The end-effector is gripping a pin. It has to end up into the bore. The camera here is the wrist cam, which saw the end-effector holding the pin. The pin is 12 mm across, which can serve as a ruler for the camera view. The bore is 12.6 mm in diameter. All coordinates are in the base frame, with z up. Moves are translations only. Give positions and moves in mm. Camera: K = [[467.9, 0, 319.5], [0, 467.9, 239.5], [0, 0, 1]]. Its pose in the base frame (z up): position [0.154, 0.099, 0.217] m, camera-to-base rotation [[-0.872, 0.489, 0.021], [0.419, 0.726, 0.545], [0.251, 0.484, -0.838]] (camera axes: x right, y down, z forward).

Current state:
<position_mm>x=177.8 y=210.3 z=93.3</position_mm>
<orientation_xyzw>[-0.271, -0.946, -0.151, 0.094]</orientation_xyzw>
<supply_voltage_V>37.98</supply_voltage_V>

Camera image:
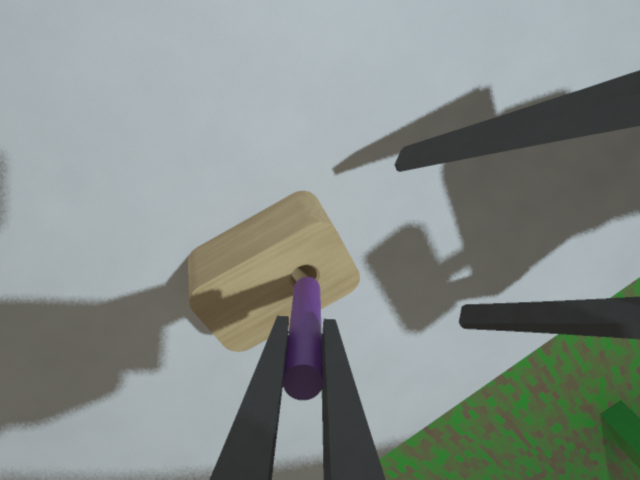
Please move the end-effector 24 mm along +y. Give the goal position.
x=177.8 y=234.3 z=93.3
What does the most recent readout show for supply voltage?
37.98 V
